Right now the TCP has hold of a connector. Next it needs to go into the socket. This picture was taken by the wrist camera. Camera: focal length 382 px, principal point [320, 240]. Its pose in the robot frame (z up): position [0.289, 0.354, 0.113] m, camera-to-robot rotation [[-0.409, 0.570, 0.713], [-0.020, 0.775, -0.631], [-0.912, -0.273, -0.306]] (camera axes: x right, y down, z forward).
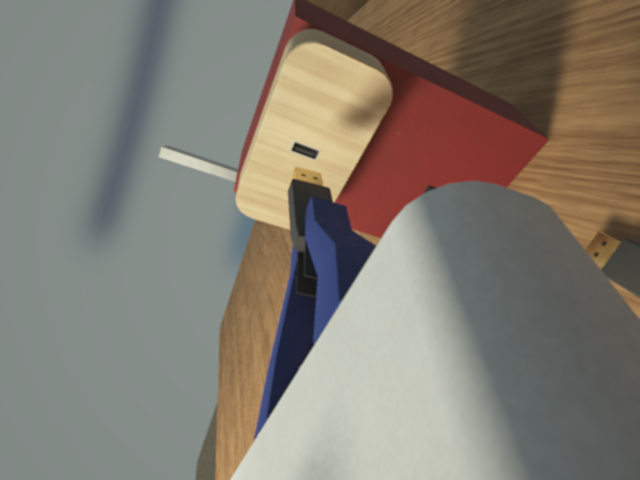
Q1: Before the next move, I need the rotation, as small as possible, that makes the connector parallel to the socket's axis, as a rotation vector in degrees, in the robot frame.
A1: [3, 0, -1]
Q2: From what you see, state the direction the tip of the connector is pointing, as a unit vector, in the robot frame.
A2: [0.19, -0.98, 0.05]
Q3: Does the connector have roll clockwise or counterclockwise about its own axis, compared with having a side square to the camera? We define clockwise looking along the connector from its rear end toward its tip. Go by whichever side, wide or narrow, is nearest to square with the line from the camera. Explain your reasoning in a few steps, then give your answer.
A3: Across its tip, its midline runs from [293, 170] to [319, 177]
Square to the camera, that would run from [293, 175] to [320, 171]
So it's rolled about 26° clockwise
Answer: clockwise
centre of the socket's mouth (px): [305, 150]
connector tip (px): [306, 173]
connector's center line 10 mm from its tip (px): [308, 186]
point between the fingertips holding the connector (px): [318, 224]
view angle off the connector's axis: 32°
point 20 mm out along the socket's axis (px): [306, 173]
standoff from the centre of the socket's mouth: 20.0 mm
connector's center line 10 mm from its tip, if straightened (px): [307, 186]
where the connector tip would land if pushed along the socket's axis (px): [305, 151]
